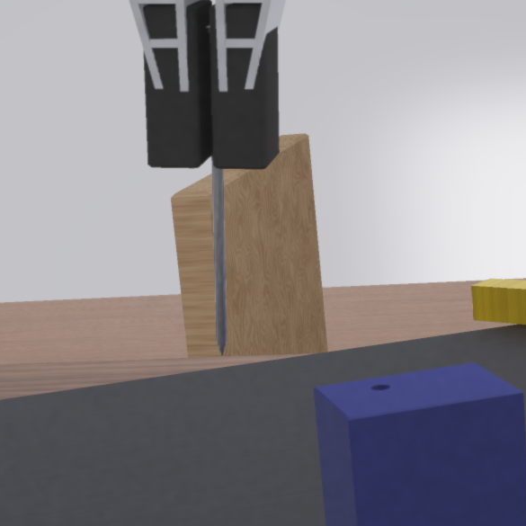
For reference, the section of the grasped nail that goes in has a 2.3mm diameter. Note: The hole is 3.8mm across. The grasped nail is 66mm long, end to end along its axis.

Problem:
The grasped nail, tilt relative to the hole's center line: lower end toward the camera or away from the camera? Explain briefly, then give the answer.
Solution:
If it were straight, the grasped nail would be seen about 76° from end-on
It's seen about 71° from end-on
Its back end leans 76 - 71 = 5° toward the camera, so its lower end points away from the camera
Final answer: away
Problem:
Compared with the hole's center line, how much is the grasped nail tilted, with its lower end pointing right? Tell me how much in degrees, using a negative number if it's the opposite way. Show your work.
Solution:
Lower end at (222, 355)
30 mm back along its center line: (218, 210)
If it were straight, that would be at (206, 209)
The difference has a component of 12.1 px right
At about 5.07 px/mm, that's 12.1 / 5.07 = 2.4 mm
Its back end leans asin(2.4 / 30) = 5° that way, so its lower end points left
Final answer: -5
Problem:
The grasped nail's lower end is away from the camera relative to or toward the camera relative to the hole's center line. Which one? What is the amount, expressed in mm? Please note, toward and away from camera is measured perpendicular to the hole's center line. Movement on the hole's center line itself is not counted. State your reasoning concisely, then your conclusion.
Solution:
Lower end at (222, 355), hole at (380, 387)
Gap along the axis ≈ 3.9 mm
Pushed straight in, it lands at (224, 374)
Its miss has a component of 27.2 px away from the camera
Scale that way ≈ 1.35 px/mm
Offset = 27.2 / 1.35 = 20.1 mm
Final answer: away, 20.1 mm
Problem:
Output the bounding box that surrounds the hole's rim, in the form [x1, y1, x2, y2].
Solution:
[370, 384, 390, 390]
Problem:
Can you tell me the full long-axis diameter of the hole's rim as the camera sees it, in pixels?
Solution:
20 px
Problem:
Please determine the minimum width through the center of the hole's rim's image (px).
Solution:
5 px
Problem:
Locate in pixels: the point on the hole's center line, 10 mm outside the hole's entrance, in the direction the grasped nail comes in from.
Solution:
(376, 335)
